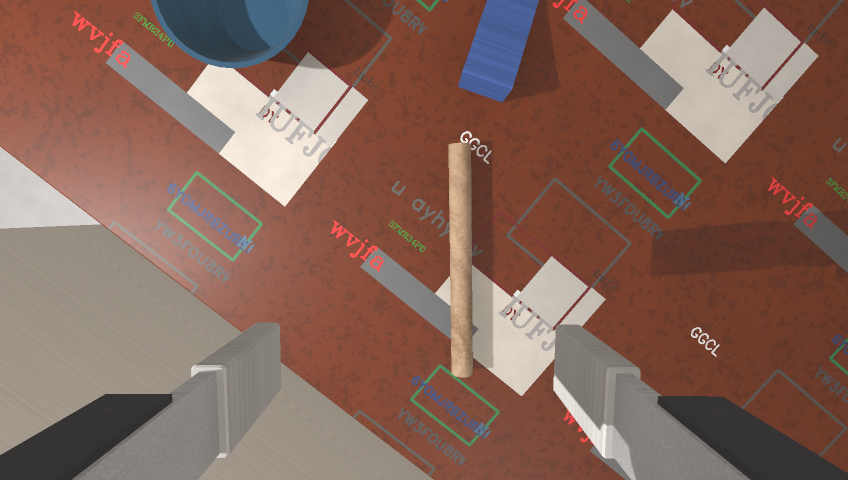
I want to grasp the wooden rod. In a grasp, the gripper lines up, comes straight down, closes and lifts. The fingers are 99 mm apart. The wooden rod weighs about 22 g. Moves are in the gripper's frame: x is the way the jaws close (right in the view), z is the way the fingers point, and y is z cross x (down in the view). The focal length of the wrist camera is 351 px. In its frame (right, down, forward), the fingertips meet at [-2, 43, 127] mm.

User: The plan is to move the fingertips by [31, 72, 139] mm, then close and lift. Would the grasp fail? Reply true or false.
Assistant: false
